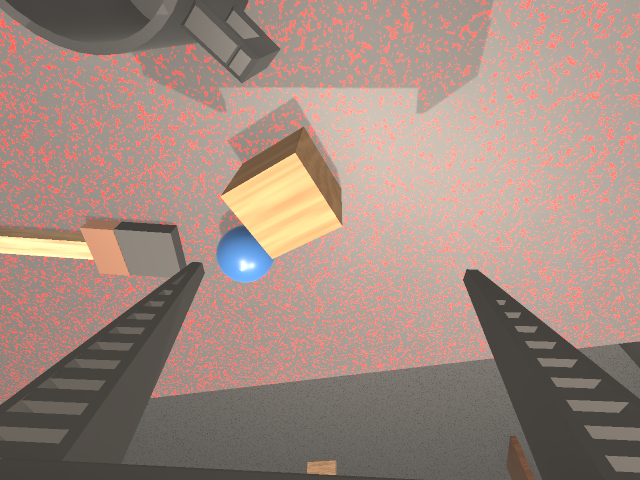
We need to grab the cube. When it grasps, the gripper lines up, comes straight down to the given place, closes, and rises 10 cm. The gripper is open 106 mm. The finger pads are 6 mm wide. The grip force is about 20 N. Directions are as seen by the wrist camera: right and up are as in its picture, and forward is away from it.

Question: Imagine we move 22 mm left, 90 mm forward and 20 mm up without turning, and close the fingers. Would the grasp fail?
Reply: Yes.

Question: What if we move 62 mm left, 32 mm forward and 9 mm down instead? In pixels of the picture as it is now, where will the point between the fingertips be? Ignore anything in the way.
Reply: [207, 281]

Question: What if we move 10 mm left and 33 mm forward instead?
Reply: [310, 263]

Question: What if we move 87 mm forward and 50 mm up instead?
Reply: [327, 185]

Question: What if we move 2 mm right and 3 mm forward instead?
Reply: [336, 270]

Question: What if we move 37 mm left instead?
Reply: [240, 271]

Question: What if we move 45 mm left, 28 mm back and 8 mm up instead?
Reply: [194, 253]

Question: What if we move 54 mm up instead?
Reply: [331, 139]

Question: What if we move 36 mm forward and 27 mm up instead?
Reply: [329, 212]
